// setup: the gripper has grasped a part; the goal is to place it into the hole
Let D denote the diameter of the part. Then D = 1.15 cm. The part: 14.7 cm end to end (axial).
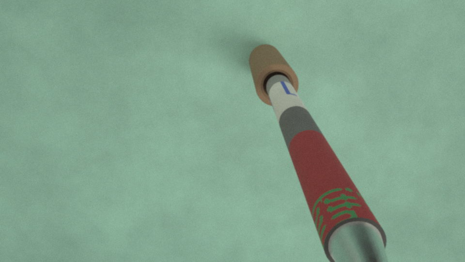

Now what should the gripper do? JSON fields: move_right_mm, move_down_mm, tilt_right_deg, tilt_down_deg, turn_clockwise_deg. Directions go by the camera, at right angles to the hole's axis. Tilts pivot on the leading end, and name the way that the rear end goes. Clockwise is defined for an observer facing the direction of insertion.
{"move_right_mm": -0.2, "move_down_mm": 0.2, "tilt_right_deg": 0, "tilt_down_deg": 0, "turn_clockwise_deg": 0}
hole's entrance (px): (277, 85)
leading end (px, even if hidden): (278, 86)
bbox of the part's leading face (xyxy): [268, 76, 288, 95]
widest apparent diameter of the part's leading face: 20 px
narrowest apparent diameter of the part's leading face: 19 px
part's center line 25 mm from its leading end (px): (284, 100)
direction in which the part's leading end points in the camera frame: [0.00, -0.34, 0.94]
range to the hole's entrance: 19.5 cm
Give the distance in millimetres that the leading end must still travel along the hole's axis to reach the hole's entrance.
Hard to tell from nearly end-on: probably 0 to 8 mm. A look from the side would help.
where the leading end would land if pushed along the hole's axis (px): (277, 85)
